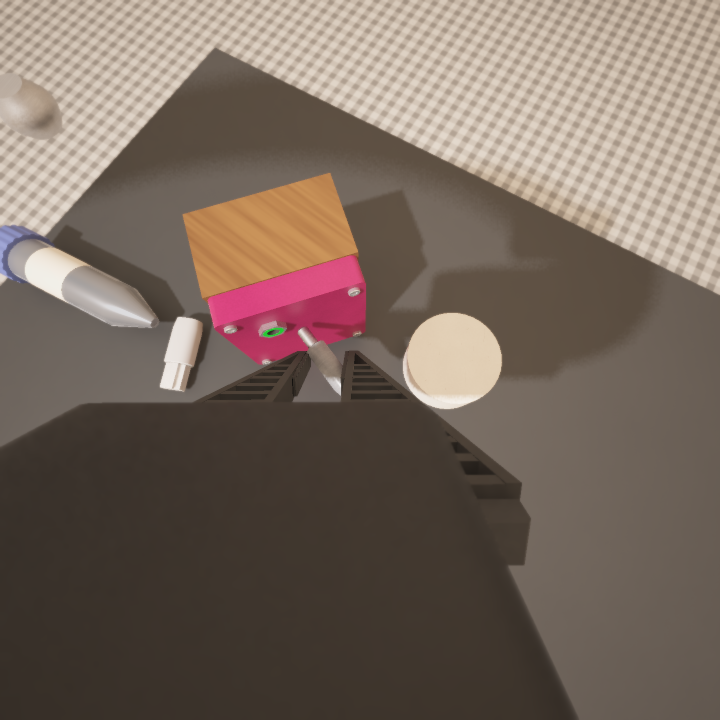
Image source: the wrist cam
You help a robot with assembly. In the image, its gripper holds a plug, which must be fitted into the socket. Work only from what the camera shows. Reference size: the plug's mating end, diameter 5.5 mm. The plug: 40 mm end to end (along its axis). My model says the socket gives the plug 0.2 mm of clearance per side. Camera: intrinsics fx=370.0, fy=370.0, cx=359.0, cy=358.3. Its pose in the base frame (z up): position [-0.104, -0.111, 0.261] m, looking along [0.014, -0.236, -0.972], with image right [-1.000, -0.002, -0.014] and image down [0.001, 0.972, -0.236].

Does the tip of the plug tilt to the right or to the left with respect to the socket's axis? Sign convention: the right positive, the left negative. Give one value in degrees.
-19

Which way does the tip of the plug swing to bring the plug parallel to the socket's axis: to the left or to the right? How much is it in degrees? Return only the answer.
right, 19°

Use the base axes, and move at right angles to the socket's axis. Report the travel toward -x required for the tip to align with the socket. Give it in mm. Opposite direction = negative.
-11.5

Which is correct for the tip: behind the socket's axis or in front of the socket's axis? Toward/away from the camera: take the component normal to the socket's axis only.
behind

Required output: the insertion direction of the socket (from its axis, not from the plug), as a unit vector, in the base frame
[0.31, -0.95, 0.00]

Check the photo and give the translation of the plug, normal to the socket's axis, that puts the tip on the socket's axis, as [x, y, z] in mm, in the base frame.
[11.5, 3.7, 4.4]

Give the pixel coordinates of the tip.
(301, 329)

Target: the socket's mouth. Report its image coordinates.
(273, 332)

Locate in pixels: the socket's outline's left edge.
(267, 334)

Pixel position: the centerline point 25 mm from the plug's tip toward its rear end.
(333, 370)

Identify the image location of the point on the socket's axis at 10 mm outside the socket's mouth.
(279, 352)

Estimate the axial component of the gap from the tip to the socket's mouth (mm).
0.8 mm

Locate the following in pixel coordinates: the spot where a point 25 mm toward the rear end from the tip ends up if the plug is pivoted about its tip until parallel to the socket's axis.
(316, 379)

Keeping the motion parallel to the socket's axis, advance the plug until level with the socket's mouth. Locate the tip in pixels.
(301, 327)
